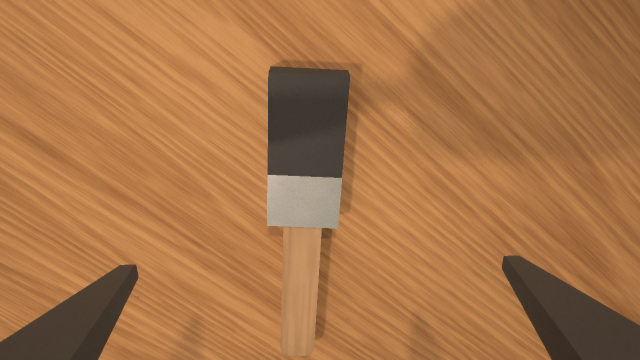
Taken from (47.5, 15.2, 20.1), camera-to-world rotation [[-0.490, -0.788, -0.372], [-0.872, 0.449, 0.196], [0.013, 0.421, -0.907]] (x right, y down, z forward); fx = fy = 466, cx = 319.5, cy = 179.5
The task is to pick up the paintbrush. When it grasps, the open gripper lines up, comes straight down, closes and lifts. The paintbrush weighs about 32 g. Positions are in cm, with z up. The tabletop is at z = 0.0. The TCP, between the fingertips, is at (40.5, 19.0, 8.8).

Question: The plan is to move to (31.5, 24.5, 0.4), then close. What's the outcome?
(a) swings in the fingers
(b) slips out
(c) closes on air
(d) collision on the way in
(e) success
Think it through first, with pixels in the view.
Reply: Open fingertips: (214, 337) and (408, 332)
Their height above the table: 0.4 cm
Way in: clear.
The fingers overlap it by 0.8 cm from their tips.
Width at the pads: 1.7 cm
Once gripped, the pads press on it head-on.
Weight: about 32 g
Center of mass: (303, 213), 7.8 cm horizontally from the middle of where it's gripped
The pads can hold that.
Answer: e

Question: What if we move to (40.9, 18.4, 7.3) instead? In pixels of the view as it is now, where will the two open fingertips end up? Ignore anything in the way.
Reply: (158, 225) and (498, 217)
